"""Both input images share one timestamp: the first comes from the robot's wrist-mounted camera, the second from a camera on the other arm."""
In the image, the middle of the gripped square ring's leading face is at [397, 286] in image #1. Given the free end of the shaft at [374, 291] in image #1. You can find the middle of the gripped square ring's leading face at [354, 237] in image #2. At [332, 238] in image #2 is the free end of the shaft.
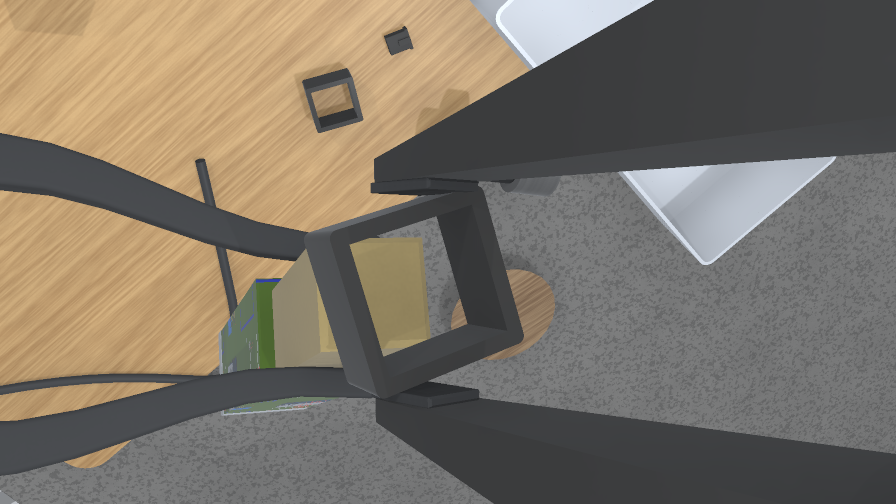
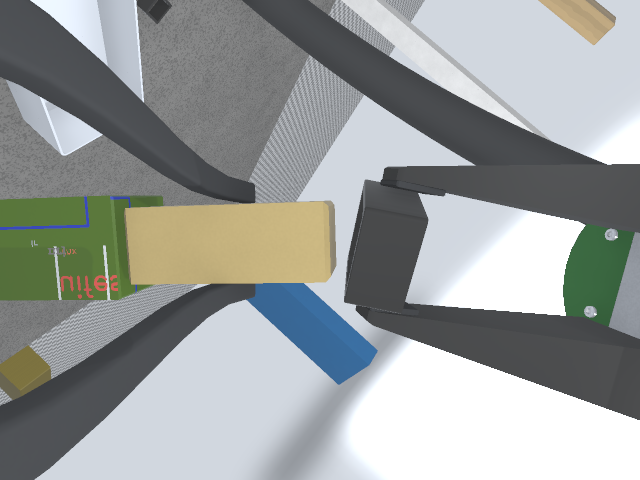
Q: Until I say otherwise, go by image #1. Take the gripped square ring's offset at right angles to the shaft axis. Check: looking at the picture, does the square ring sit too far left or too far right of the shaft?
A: Too far right

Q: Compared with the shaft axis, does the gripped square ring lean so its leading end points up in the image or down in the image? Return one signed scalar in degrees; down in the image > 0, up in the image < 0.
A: -12

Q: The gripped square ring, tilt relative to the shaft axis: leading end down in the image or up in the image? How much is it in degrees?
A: 12° up

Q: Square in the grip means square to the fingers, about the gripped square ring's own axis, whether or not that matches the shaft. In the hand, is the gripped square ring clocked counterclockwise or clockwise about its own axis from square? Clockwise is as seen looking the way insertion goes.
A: Counterclockwise

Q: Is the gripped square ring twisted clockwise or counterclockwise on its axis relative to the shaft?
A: Counterclockwise

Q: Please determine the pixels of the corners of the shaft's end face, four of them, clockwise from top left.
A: [322, 243], [418, 242], [426, 338], [328, 343]

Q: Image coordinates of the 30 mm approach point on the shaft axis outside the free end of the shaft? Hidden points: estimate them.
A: [420, 259]

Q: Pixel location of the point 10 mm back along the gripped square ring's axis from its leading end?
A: [416, 288]

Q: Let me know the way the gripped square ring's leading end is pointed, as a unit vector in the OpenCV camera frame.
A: [-0.41, 0.00, 0.91]

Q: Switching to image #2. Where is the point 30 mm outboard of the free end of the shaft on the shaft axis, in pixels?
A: [434, 235]

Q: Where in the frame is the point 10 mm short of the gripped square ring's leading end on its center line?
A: [386, 243]

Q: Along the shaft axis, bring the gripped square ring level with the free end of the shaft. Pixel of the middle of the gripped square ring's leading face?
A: [333, 238]

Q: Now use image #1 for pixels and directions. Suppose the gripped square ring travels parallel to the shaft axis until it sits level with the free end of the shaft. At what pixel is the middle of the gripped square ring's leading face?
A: [388, 292]
